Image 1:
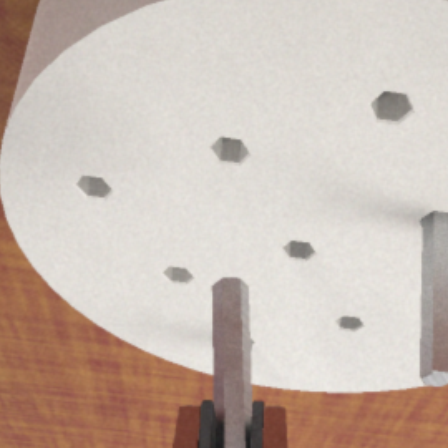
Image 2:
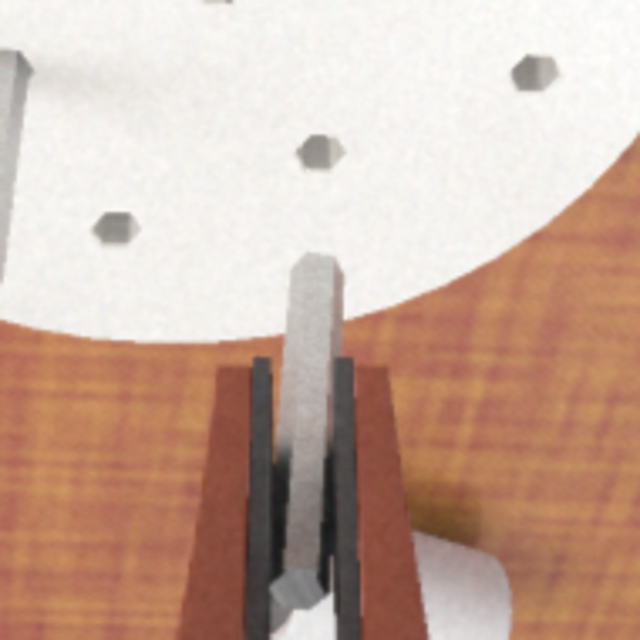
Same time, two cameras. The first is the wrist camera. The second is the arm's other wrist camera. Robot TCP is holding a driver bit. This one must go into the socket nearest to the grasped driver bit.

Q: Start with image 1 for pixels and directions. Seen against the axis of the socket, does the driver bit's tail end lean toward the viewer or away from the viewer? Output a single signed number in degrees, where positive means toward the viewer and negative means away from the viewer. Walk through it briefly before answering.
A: If it were straight, the driver bit would be seen about 57° from end-on
It's seen about 60° from end-on
Its tail end leans 60 - 57 = 3° away from the viewer, so its leading end points toward the viewer
Final answer: -3

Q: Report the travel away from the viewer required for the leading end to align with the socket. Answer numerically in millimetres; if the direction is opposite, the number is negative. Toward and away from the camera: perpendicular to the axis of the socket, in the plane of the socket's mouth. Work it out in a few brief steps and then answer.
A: Image 1: leading end at (230, 284), socket at (229, 151)
Image 2: leading end at (317, 269), socket at (321, 154)
Let g be the gap along the axis, d the offset away from image 1's camera, and s the offset to the right in image 1
s ≈ 2.2 mm
In image 1 it looks 15.5 mm out along the axis: 0.75 g + 0.66 d - 0.01 s = 15.5
In image 2 it looks 9.4 mm out along the axis: 0.69 g - 0.71 d - 0.17 s = 9.4
Solving: g = 17.7 mm, d = 3.4 mm
Final answer: -3.4
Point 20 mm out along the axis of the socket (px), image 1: (212, 282)
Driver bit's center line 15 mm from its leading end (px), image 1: (232, 394)
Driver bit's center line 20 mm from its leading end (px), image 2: (305, 462)
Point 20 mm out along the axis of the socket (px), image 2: (339, 320)
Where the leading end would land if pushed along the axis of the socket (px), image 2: (304, 126)
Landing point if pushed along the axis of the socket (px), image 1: (243, 172)

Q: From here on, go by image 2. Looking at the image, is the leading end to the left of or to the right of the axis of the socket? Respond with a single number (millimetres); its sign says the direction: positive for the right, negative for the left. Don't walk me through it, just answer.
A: -1.4

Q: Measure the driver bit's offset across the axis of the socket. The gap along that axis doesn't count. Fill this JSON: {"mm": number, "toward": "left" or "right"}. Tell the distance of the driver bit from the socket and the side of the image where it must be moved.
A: {"mm": 1.4, "toward": "right"}

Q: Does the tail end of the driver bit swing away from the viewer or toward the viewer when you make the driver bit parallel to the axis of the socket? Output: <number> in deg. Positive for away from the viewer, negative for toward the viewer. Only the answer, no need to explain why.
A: 4
